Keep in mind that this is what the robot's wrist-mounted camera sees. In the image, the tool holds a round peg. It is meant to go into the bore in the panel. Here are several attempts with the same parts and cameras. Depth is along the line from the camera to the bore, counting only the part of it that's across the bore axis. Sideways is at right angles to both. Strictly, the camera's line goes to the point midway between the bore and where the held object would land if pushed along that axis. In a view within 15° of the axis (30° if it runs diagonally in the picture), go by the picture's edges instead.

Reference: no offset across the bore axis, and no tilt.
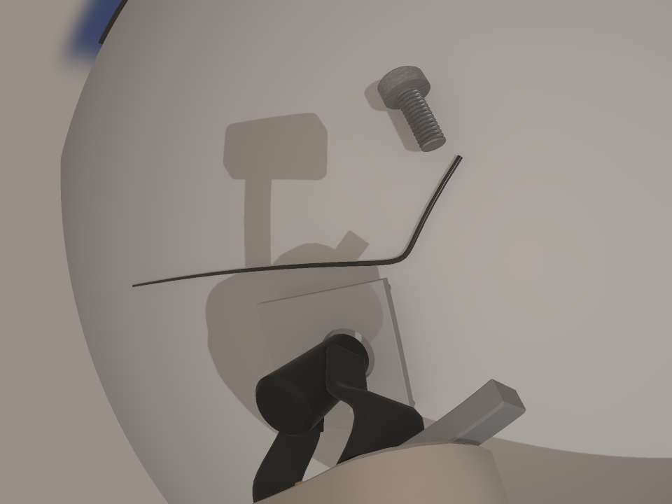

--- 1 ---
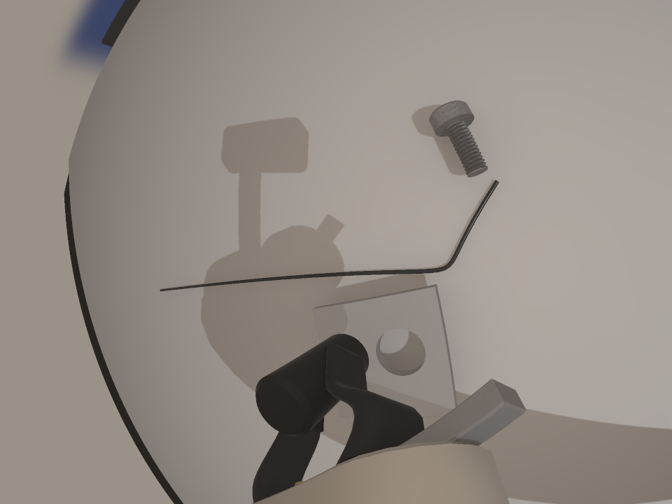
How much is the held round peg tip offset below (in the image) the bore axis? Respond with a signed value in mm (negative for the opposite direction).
-6
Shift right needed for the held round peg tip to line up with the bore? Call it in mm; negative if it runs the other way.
18
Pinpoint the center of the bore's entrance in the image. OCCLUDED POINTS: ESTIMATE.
[400, 352]
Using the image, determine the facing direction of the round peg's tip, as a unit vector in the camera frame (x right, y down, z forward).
[0.46, -0.06, 0.88]

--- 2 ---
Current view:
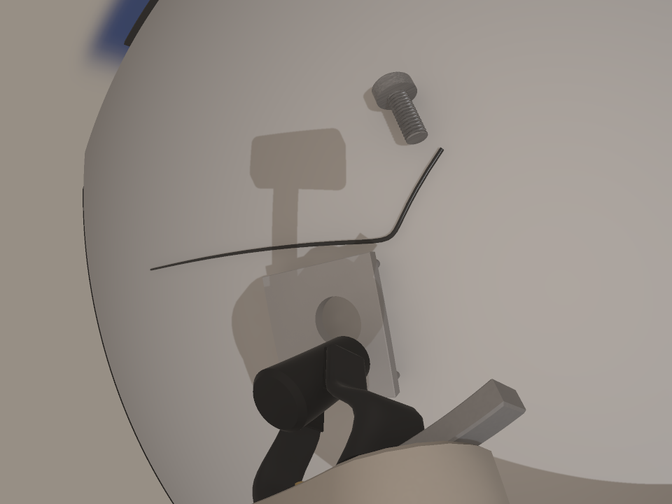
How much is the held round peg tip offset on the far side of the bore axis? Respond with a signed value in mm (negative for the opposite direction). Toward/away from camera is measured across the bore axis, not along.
-5
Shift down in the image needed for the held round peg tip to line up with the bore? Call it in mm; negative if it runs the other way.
-19
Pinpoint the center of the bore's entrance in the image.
[337, 322]
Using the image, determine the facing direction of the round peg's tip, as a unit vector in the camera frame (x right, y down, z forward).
[0.51, 0.01, 0.86]

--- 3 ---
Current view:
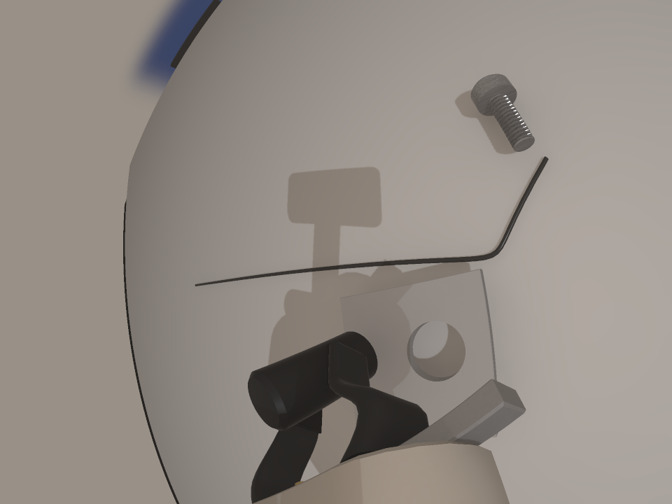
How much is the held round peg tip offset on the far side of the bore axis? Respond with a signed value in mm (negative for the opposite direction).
28
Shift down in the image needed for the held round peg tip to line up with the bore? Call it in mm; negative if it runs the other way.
12
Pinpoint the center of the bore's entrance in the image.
[435, 351]
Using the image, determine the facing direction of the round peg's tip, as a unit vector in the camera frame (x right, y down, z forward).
[0.70, -0.12, 0.70]

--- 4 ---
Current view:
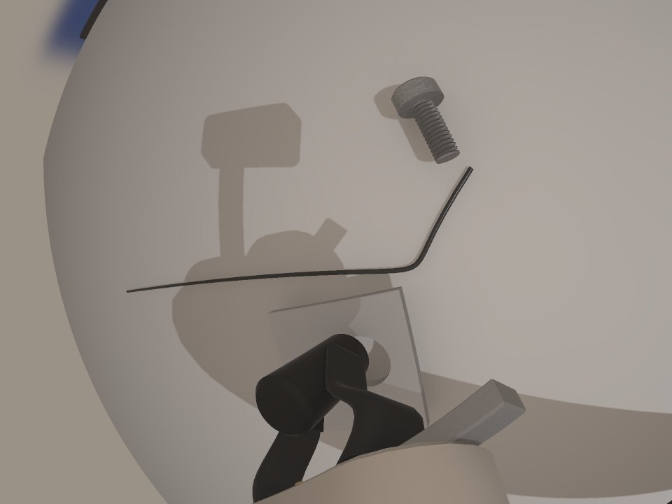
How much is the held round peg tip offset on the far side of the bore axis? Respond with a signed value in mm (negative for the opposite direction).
-1
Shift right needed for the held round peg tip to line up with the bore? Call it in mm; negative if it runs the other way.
8
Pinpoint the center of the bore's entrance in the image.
[362, 362]
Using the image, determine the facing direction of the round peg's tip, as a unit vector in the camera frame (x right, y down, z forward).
[0.46, -0.06, 0.88]

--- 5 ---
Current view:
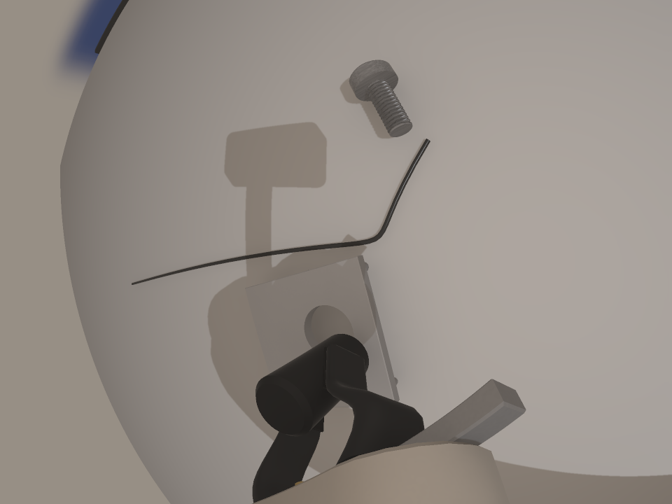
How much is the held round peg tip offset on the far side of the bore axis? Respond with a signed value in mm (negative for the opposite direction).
-3
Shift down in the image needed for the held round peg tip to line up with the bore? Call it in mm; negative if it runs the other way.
-14
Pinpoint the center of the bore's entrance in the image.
[327, 332]
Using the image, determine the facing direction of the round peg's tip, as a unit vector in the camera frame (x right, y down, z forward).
[0.46, -0.06, 0.88]

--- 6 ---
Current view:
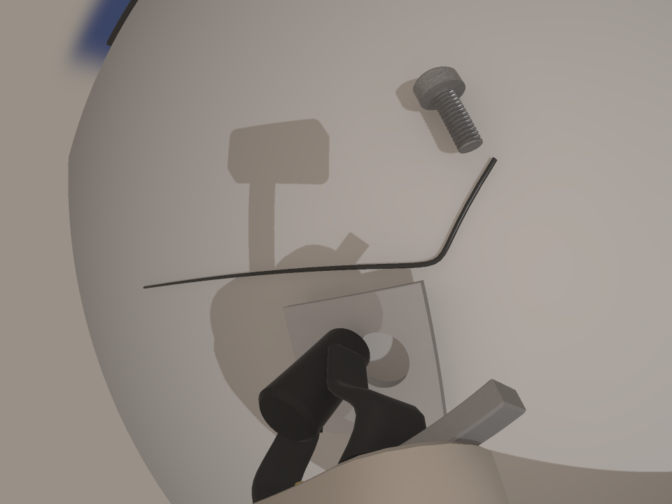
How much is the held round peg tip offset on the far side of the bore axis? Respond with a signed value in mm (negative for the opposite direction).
7
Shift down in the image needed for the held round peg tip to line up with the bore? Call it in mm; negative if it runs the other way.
14
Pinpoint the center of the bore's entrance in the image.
[380, 361]
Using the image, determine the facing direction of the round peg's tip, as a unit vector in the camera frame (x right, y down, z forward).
[0.45, -0.21, 0.87]

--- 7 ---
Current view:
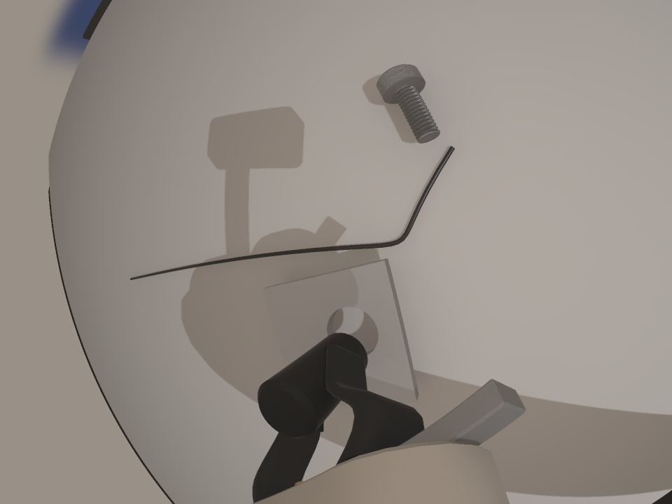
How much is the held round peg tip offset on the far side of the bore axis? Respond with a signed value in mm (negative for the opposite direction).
3
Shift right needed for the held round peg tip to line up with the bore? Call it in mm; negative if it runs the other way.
-5
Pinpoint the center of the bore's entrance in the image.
[351, 333]
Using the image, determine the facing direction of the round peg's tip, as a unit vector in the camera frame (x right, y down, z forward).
[0.42, -0.09, 0.90]
